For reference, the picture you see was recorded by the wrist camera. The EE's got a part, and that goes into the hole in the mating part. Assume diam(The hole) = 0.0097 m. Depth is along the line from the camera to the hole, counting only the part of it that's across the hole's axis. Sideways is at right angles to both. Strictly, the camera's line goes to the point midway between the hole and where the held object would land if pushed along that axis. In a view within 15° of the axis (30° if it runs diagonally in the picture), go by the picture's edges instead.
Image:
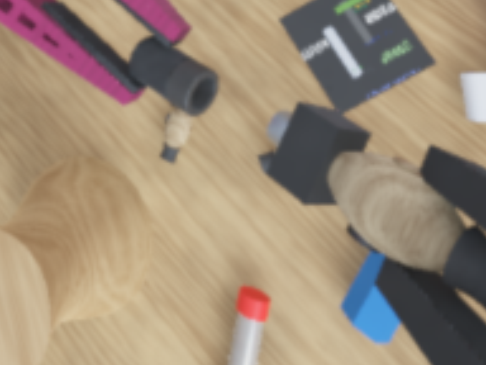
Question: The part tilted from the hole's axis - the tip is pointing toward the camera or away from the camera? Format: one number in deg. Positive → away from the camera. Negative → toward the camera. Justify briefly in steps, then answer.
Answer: Tip at [278, 124]
30 mm back along its center line: [392, 206]
If it were straight, that would be at [400, 200]
The difference has a component of 3.2 px toward the camera
At about 1.41 px/mm, that's 3.2 / 1.41 = 2.3 mm
Its back end leans asin(2.3 / 30) = 4° that way, so its tip points away from the camera
Final answer: 4
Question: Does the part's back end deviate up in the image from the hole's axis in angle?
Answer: no
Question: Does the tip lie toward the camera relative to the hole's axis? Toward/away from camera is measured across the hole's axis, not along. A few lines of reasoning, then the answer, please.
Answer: Tip at [278, 124], hole at [203, 94]
Gap along the axis ≈ 23.2 mm
Pushed straight in, it lands at [206, 80]
Its miss has a component of 4.7 px toward the camera
Scale that way ≈ 1.96 px/mm
Offset = 4.7 / 1.96 = 2.4 mm
Final answer: yes
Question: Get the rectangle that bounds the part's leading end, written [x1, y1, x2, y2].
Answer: [266, 109, 289, 139]
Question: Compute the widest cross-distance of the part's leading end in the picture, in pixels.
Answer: 33 px
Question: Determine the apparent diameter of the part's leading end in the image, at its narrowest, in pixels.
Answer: 17 px
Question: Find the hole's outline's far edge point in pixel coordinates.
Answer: [211, 99]
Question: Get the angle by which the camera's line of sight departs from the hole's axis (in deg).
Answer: 59 deg
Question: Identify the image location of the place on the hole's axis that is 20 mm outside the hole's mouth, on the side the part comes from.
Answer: [263, 133]
